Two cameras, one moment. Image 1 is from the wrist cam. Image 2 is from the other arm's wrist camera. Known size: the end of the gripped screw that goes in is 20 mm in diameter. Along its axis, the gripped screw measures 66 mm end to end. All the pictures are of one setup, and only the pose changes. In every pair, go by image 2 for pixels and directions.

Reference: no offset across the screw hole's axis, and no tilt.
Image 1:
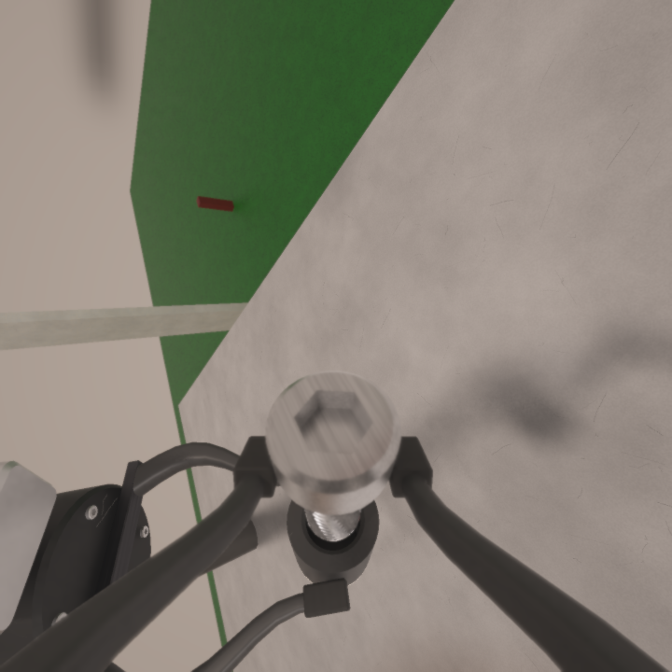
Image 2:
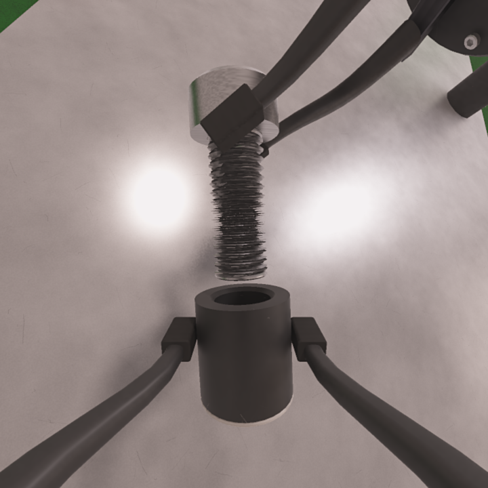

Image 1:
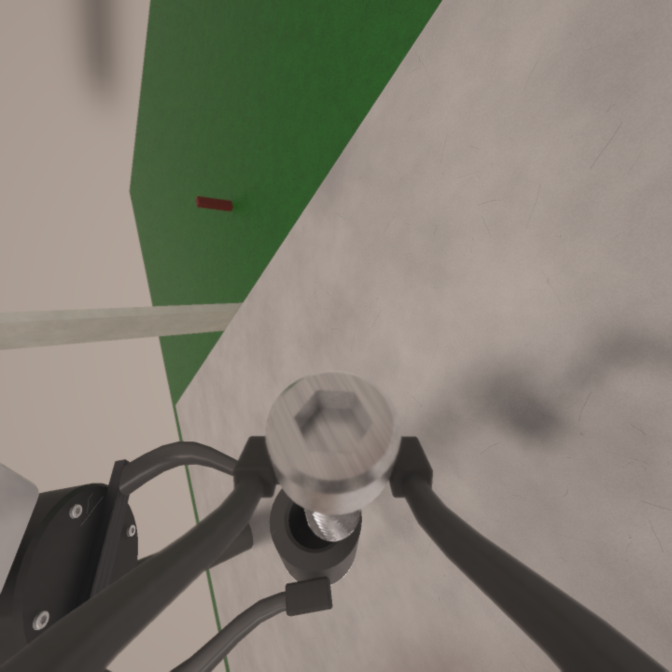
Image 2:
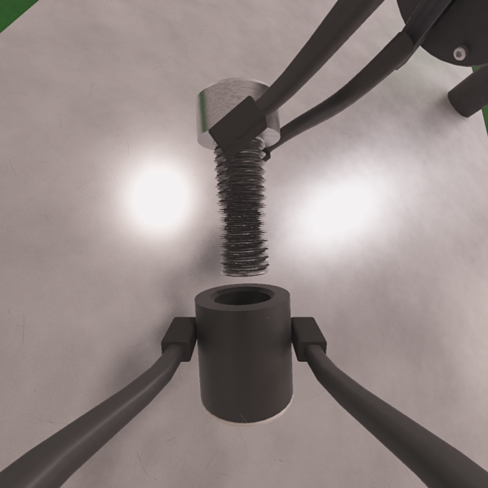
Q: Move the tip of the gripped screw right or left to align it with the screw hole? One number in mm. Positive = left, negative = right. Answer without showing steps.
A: 1.4
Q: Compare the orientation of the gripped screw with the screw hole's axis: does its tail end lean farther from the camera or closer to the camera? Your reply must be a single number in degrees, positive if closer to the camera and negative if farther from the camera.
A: 0
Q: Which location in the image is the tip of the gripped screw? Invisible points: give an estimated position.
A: (244, 272)
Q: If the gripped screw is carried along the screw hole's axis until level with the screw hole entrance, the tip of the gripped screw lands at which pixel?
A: (245, 289)
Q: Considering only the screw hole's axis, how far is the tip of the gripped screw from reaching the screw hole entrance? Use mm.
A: 7.2 mm

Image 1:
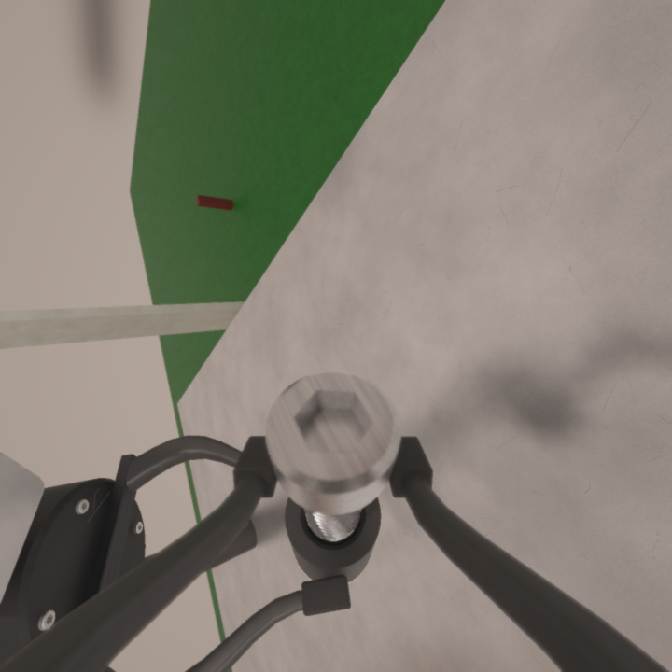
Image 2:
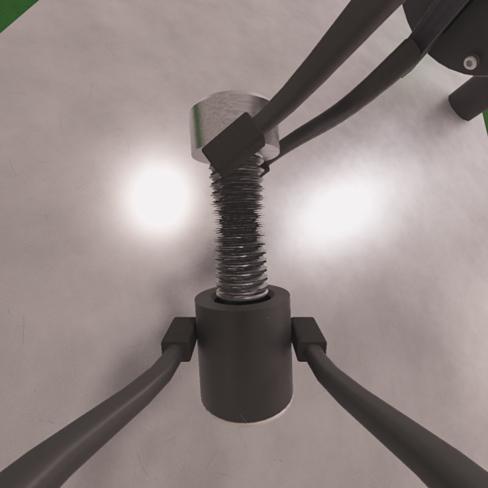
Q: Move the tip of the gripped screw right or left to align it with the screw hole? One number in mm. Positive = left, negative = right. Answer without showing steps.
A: 0.0
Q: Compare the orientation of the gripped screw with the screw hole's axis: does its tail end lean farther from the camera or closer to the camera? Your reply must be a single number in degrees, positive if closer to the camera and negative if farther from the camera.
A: 0
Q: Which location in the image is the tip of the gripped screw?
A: (242, 294)
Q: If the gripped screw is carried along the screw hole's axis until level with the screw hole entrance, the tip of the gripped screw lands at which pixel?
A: (242, 294)
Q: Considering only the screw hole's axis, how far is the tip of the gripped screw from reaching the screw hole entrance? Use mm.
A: 0.2 mm
